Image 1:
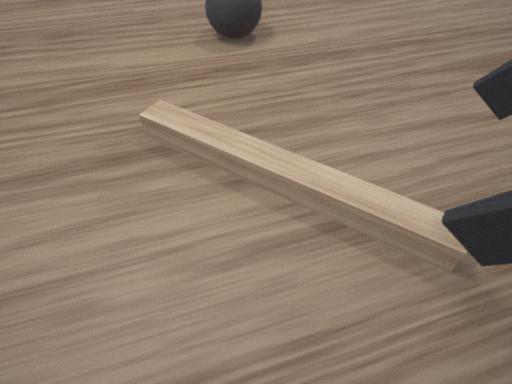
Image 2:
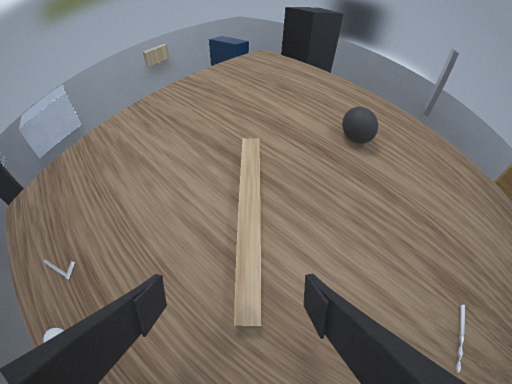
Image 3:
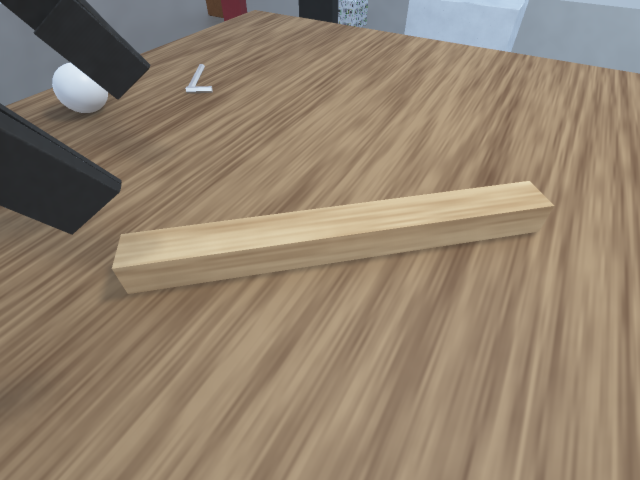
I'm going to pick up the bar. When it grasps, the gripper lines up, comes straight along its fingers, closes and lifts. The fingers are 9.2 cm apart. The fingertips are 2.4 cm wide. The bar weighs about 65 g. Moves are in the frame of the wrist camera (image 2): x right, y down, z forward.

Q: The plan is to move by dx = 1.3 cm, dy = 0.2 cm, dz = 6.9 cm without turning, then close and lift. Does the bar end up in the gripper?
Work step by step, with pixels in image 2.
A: Open fingertips: (206, 262) and (302, 260)
Their height above the table: 1.9 cm
Way in: clear.
The fingers overlap it by 0.9 cm from their tips.
Width at the pads: 2.2 cm
Once gripped, the pads press on it head-on.
Weight: about 65 g
Center of mass: (249, 215)
The pads can hold that.
Answer: Yes.

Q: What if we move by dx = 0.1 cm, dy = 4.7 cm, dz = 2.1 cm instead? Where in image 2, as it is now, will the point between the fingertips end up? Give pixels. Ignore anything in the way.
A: (239, 331)

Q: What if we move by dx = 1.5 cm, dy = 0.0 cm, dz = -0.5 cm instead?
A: (256, 298)

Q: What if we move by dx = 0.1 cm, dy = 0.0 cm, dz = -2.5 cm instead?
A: (229, 314)

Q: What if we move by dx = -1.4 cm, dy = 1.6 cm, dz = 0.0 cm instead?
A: (213, 313)

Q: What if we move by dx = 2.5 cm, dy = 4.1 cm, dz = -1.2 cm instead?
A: (272, 352)

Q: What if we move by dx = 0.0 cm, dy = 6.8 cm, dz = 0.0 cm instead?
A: (236, 366)
